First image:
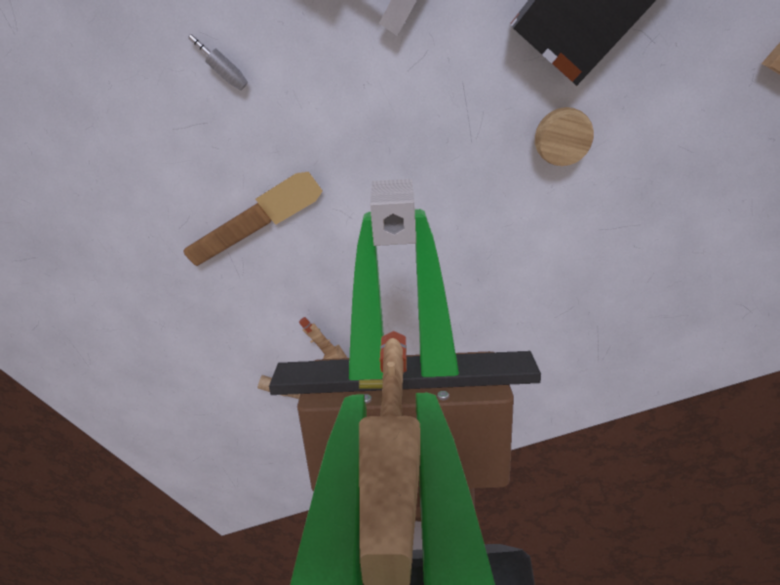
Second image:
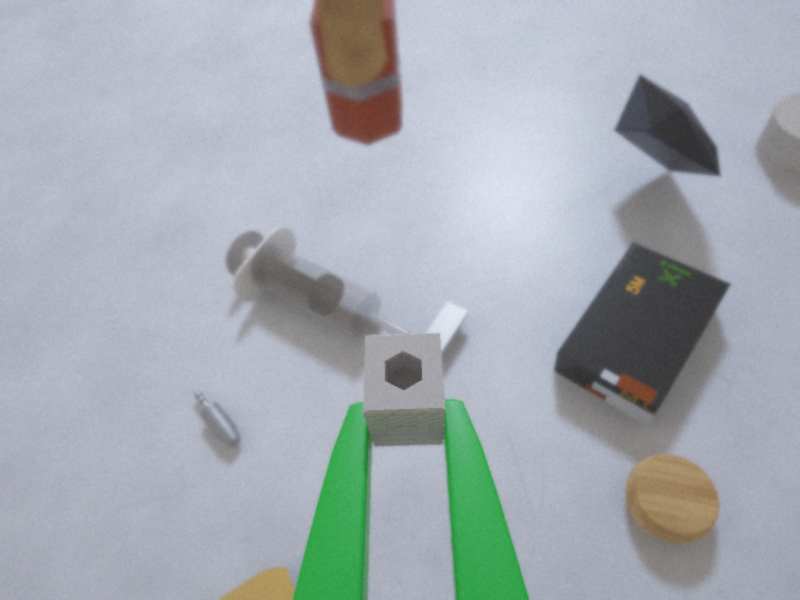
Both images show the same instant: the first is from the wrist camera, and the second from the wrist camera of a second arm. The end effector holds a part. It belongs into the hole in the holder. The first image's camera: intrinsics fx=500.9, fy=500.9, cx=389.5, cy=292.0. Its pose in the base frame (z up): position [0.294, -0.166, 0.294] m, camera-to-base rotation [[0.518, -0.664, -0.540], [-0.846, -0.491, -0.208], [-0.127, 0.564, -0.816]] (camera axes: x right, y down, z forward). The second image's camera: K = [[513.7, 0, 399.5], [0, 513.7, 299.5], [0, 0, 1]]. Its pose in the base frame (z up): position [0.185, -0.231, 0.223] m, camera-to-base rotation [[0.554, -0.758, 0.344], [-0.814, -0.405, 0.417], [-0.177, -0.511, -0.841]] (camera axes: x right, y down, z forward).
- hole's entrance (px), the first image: (393, 224)
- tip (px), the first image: (394, 340)
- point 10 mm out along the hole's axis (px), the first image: (393, 236)
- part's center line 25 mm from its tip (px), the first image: (391, 405)
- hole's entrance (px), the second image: (403, 370)
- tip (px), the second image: (369, 124)
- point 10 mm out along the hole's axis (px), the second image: (400, 348)
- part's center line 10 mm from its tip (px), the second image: (353, 16)
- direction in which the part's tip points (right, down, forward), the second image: [0.08, 0.58, 0.81]
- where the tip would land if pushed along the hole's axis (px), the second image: (402, 387)
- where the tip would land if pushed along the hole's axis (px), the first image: (393, 233)

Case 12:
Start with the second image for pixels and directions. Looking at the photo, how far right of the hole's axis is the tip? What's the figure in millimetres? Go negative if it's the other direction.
-0.6

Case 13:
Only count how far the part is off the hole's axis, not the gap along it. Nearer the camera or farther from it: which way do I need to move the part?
Farther from it.

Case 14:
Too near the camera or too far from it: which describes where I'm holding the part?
Too near the camera.
